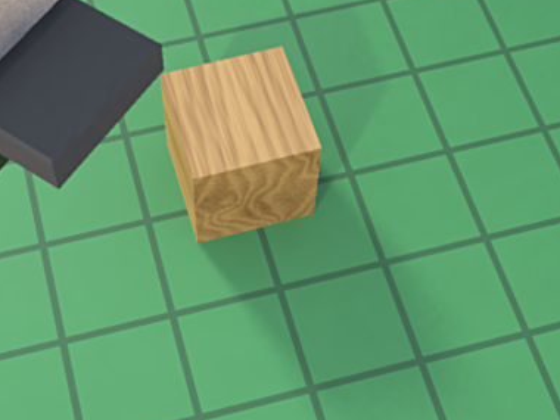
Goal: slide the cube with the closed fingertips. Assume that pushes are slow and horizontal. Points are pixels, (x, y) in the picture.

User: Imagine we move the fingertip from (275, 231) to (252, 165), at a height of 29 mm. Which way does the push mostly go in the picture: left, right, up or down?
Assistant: up

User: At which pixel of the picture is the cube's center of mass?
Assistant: (239, 146)

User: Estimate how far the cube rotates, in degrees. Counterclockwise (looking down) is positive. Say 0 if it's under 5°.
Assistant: 0
